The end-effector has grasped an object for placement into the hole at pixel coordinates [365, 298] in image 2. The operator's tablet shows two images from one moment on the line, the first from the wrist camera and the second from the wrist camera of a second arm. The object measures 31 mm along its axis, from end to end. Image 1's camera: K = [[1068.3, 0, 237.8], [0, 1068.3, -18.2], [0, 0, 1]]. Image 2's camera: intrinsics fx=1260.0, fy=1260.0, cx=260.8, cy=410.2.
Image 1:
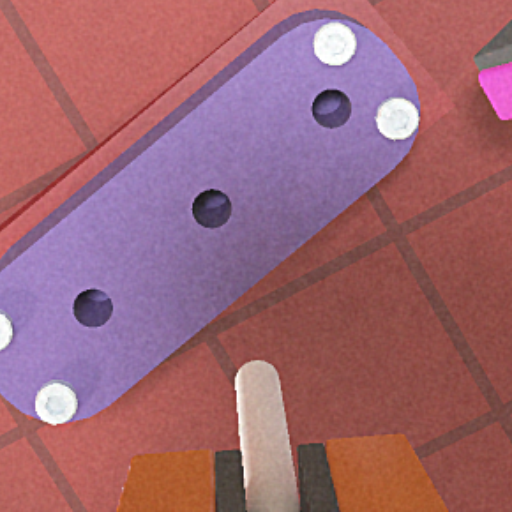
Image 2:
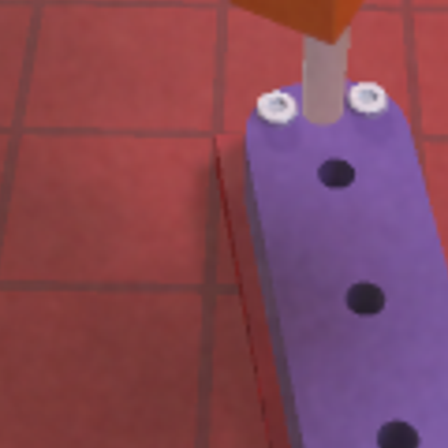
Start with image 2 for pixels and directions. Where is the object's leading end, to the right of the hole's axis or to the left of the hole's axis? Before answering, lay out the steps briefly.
Tip at (322, 109), hole at (365, 298)
Gap along the axis ≈ 38.0 mm
Pushed straight in, it lands at (302, 296)
Its miss has a component of 62.6 px left
Scale that way ≈ 7.21 px/mm
Offset = 62.6 / 7.21 = 8.7 mm
Final answer: Left
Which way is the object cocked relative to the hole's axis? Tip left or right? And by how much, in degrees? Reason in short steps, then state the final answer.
Tip at (322, 109)
10 mm back along its center line: (326, 43)
If it were straight, that would be at (329, 44)
The difference has a component of 3.3 px left
At about 9.5 px/mm, that's 3.3 / 9.5 = 0.3 mm
Its back end leans asin(0.3 / 10) = 2° that way, so its tip points right
Final answer: Right, 2°
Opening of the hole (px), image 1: (211, 208)
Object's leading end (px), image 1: (257, 381)
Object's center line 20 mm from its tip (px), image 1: (270, 491)
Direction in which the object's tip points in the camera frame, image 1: [-0.04, -0.11, 0.99]
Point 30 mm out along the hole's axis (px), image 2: (391, 159)
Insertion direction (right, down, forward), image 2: [-0.03, 0.47, 0.88]
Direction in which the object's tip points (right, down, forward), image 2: [0.00, 0.49, 0.87]
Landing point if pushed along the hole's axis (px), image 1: (242, 260)
